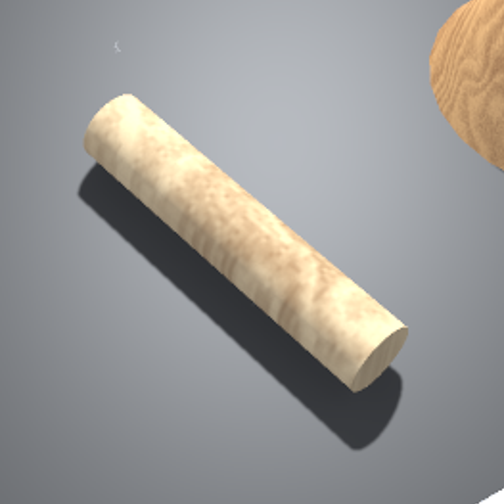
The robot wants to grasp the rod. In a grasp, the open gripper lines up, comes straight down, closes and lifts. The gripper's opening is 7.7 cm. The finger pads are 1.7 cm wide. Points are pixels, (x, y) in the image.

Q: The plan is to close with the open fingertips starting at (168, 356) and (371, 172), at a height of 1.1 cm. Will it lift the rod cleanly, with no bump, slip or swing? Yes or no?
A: Yes
